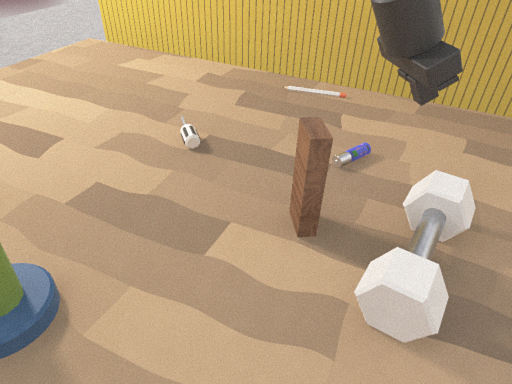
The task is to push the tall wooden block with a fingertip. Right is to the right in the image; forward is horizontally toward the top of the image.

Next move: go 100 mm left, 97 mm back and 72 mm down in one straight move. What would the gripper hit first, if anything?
The tall wooden block
